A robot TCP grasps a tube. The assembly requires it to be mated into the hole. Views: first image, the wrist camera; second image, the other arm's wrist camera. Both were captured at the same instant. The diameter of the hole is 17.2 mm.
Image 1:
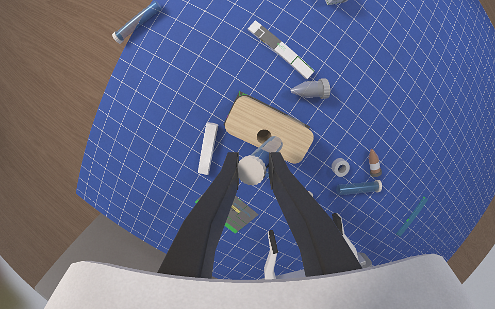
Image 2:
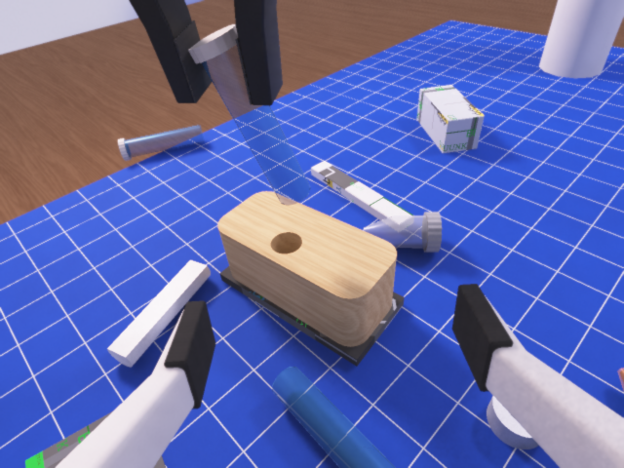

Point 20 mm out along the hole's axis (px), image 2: (282, 213)
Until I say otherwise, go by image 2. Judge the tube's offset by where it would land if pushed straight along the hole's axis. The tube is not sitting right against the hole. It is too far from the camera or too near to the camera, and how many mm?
Too near to the camera, by 2.5 mm.
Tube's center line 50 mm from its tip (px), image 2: (245, 101)
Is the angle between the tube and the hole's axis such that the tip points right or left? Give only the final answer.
Right
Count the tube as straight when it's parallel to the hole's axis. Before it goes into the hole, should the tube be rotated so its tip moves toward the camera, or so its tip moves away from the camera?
It should be rotated so its tip moves away from the camera.
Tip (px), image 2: (295, 195)
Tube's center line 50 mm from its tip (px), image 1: (260, 159)
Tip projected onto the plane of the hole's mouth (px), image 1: (271, 136)
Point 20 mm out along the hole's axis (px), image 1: (265, 141)
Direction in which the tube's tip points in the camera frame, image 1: [0.34, -0.29, 0.90]
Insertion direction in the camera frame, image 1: [0.00, -0.31, 0.95]
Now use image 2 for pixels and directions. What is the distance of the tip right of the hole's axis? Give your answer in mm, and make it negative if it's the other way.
8.0
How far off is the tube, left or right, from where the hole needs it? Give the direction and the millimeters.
8.0 mm right
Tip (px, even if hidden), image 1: (274, 143)
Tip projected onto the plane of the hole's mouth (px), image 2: (301, 243)
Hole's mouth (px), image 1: (264, 136)
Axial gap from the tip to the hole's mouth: 32.1 mm
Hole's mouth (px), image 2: (286, 242)
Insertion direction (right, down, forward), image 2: [0.07, 0.74, 0.67]
